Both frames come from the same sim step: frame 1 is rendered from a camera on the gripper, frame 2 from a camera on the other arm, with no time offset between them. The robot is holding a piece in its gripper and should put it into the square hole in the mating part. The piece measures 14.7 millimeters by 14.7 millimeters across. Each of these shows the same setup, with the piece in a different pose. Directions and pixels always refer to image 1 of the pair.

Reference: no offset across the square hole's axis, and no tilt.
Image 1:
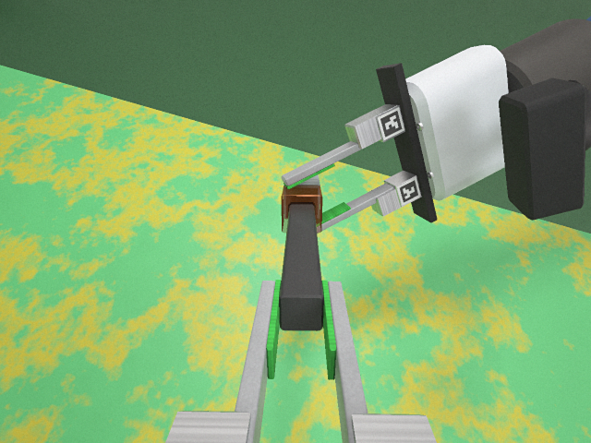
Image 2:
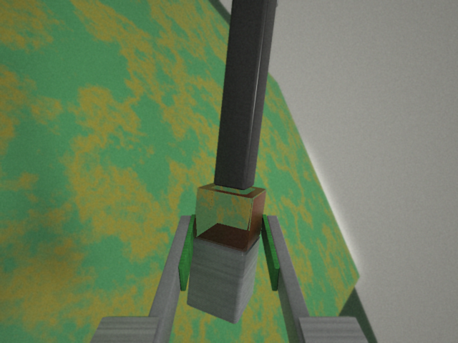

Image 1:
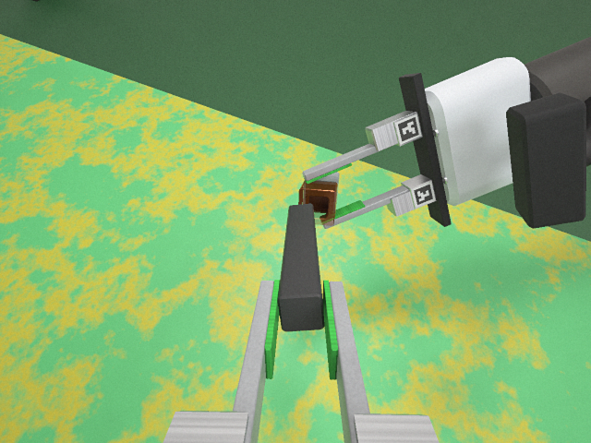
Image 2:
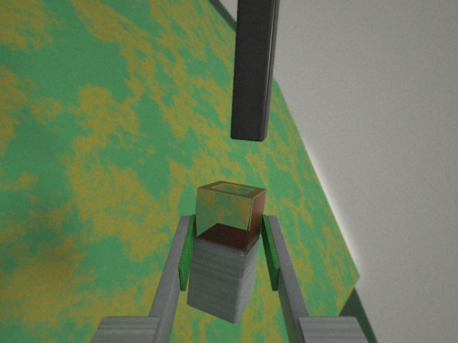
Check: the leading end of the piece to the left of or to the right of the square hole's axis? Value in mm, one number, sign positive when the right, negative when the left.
-7.1
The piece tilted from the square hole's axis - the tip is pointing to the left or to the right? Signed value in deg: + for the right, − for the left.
-8
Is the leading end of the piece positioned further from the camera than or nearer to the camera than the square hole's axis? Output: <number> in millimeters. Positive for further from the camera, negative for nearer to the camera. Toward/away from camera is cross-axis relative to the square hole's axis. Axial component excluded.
-0.3
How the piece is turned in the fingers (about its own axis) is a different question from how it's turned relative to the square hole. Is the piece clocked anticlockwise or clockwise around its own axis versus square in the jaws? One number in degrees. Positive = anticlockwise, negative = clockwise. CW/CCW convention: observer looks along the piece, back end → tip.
5
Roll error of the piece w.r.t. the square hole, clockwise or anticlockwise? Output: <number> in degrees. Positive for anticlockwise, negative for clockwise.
7
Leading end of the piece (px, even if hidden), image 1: (301, 215)
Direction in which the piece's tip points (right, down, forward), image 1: [0.02, -0.38, 0.93]
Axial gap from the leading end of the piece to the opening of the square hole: 22.4 mm

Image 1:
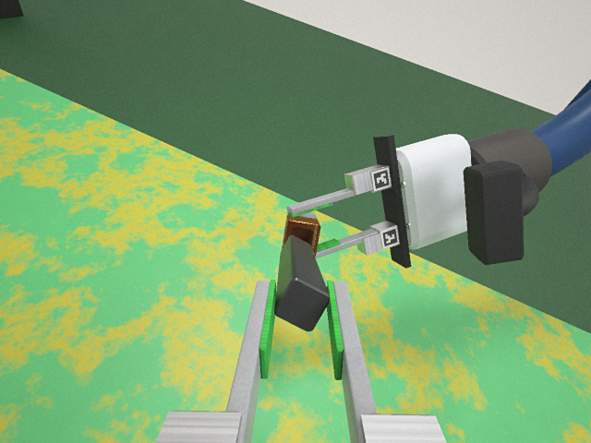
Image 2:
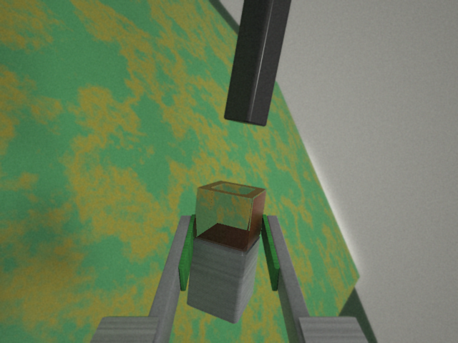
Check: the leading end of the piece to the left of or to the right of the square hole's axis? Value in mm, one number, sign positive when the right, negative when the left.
-4.3
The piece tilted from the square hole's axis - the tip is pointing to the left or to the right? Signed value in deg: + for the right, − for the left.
-1
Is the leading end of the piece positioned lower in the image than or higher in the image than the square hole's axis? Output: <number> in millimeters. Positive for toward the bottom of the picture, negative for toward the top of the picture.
-0.8
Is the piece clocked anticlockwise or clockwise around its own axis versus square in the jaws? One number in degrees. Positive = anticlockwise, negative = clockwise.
-28
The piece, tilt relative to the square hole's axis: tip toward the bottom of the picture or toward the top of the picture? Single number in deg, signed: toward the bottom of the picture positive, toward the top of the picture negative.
4
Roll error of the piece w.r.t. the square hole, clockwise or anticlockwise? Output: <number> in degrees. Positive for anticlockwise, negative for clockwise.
-19
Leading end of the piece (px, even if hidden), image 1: (295, 249)
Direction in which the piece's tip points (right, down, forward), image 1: [-0.03, -0.11, 0.99]
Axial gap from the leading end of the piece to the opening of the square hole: 29.0 mm

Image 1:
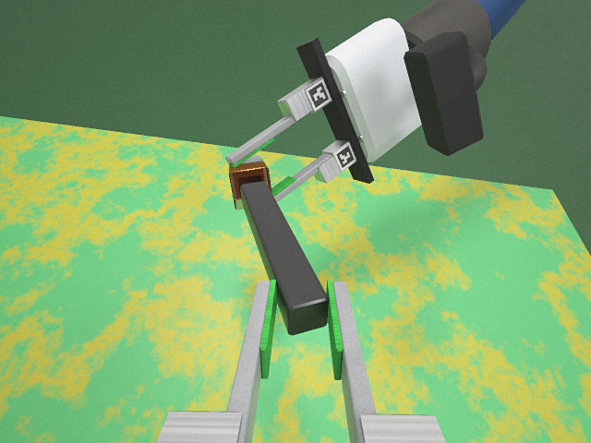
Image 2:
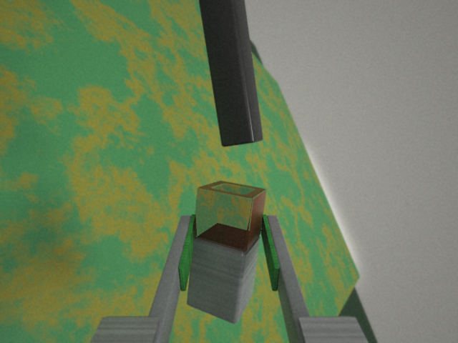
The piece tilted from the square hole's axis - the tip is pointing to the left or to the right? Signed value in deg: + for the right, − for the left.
-7
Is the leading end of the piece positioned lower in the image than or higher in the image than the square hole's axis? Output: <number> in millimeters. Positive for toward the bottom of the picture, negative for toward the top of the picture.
-2.0
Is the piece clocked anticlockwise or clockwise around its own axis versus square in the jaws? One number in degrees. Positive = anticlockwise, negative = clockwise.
0
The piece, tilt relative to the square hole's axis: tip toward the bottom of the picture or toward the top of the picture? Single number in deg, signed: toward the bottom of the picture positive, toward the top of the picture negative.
-13
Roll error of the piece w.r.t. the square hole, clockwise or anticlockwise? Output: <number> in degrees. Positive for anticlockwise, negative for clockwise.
-2
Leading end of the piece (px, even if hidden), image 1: (254, 193)
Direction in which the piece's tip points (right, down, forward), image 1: [-0.31, -0.53, 0.79]
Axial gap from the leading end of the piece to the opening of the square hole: 20.0 mm

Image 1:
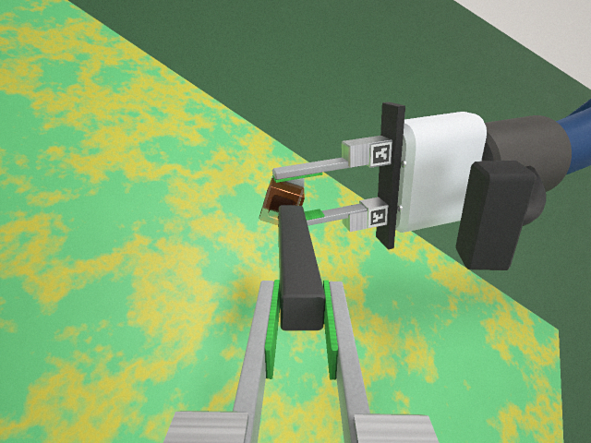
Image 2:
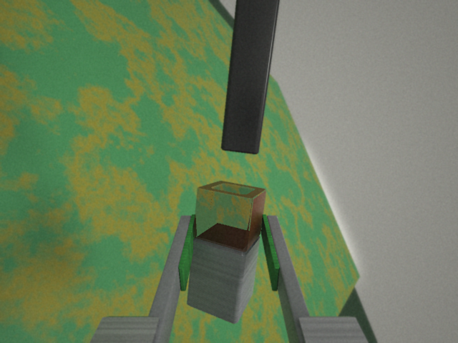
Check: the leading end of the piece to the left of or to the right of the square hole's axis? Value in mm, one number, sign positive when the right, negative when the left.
6.4
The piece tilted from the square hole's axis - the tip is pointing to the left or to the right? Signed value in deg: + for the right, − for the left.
-4
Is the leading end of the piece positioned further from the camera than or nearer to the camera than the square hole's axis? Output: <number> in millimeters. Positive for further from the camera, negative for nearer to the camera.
-2.1
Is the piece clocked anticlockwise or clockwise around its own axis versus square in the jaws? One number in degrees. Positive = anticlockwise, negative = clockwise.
-2
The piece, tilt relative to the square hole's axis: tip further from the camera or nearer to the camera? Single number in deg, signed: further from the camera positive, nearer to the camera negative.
1
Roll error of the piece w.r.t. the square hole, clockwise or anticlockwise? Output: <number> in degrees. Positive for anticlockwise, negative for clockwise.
16
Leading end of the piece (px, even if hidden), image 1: (290, 216)
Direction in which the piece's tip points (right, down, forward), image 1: [-0.06, -0.37, 0.93]
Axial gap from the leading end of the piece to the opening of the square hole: 17.3 mm

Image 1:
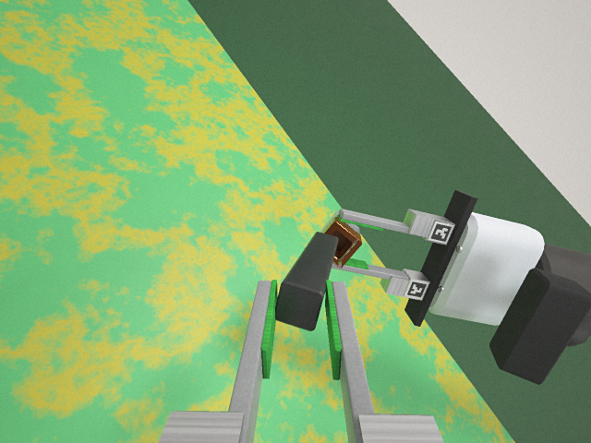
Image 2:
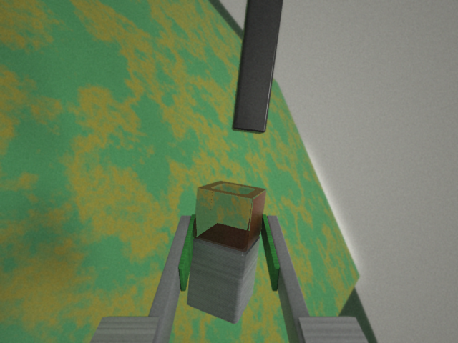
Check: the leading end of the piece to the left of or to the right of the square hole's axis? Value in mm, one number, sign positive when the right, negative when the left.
-7.3
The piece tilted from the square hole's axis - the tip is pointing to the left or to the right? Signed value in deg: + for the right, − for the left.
2
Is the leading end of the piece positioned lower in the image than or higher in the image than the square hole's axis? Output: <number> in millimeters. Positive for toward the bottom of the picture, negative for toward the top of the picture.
-6.0
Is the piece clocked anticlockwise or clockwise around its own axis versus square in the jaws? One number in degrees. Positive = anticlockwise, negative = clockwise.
-14
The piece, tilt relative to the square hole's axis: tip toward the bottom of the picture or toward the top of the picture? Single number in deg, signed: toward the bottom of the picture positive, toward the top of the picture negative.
1
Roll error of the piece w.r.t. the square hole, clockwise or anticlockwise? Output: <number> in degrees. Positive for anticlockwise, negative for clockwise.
24
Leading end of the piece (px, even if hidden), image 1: (324, 245)
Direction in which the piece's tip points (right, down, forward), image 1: [0.19, -0.15, 0.97]
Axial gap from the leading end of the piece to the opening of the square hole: 25.6 mm
